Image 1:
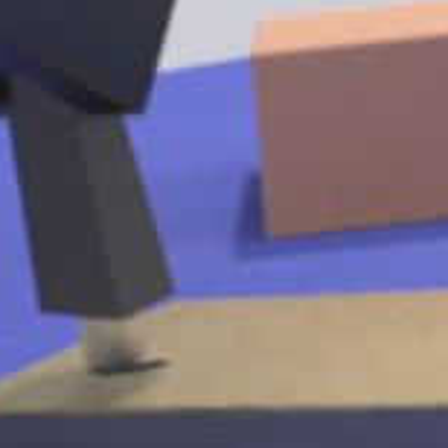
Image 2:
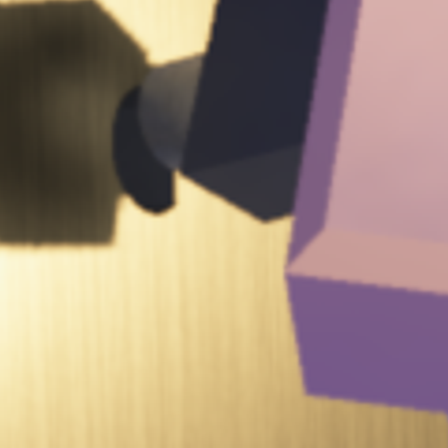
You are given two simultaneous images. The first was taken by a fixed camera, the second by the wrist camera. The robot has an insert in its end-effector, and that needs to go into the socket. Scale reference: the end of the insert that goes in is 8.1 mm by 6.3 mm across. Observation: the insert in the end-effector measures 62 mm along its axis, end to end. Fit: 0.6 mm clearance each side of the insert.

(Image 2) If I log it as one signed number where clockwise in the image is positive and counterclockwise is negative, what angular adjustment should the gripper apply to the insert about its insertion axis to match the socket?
-22°
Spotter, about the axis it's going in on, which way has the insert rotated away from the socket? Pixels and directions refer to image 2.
Clockwise
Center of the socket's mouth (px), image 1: [130, 366]
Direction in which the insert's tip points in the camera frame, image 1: [0.22, 0.97, 0.07]
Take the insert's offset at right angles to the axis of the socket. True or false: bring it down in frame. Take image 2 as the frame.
True
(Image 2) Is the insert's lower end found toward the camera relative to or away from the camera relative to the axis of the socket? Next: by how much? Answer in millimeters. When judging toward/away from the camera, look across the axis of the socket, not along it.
Away, 3 mm
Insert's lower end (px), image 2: [178, 117]
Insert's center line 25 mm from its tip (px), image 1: [70, 146]
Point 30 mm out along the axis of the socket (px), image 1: [105, 101]
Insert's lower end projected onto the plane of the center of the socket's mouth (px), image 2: [168, 118]
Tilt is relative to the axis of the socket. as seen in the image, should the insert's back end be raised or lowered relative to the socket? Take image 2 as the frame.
it should be lowered.
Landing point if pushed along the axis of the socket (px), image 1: [120, 363]
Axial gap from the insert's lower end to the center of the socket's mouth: 1 mm
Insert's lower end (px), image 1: [119, 355]
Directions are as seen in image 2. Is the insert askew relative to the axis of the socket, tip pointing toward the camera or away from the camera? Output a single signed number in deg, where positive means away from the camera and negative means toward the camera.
10
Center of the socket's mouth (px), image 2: [151, 150]
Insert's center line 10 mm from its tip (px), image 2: [281, 93]
